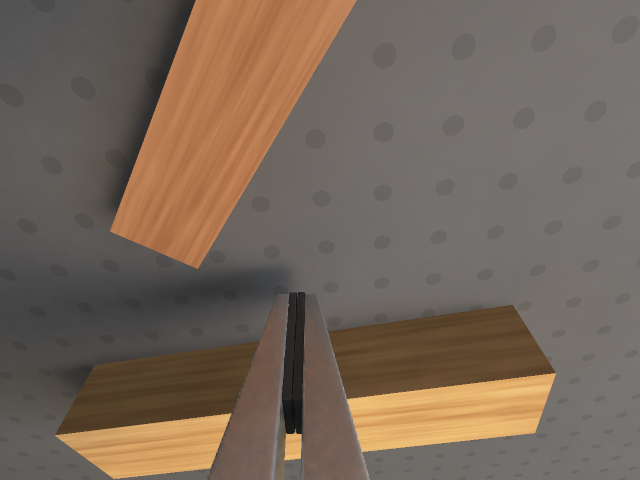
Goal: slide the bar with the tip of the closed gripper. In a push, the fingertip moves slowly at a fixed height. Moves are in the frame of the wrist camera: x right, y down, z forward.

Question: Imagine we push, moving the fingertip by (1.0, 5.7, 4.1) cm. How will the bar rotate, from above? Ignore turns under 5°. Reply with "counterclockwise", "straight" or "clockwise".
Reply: clockwise

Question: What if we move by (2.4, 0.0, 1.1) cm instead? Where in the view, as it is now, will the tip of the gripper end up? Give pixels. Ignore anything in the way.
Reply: (366, 304)

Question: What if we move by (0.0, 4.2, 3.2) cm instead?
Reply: (302, 394)

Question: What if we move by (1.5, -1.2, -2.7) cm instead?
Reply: (348, 282)
